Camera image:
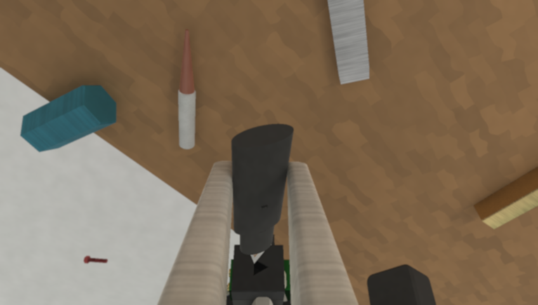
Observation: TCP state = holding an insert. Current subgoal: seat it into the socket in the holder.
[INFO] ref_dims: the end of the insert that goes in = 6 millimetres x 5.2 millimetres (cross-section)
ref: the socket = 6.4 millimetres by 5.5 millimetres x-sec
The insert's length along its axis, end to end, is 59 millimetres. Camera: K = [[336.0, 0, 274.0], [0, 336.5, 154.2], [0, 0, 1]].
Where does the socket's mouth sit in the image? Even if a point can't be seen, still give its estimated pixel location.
(258, 266)

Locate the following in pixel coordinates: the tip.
(255, 255)

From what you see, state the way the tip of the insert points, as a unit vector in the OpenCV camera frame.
[-0.07, 0.69, 0.72]

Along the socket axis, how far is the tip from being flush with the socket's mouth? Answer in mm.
12.0 mm

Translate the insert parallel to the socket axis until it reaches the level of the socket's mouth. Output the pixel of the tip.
(255, 268)

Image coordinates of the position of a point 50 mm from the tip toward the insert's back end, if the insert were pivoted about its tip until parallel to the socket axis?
(255, 167)

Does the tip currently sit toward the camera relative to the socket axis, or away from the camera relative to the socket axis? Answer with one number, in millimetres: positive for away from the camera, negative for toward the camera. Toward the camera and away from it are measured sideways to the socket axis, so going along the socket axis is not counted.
-0.7

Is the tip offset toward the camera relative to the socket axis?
Yes

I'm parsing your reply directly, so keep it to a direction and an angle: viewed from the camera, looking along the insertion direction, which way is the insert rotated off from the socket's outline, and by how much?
counterclockwise 23.1°

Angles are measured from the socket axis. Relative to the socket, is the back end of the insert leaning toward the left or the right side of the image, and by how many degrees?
Toward the right side, 1.9 degrees

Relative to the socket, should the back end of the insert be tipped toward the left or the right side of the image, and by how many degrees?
Toward the left side, 1.9 degrees

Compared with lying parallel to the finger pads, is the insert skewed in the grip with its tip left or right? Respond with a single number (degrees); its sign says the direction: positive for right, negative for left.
-1.9

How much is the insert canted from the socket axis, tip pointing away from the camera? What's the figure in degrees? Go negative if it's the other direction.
-2.4

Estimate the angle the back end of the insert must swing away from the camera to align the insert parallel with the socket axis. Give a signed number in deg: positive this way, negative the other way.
-2.4

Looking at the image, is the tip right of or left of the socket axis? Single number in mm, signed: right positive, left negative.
-1.1

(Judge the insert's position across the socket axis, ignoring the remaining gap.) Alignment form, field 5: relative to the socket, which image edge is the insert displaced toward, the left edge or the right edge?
Left edge

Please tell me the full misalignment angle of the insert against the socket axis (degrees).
3.0°
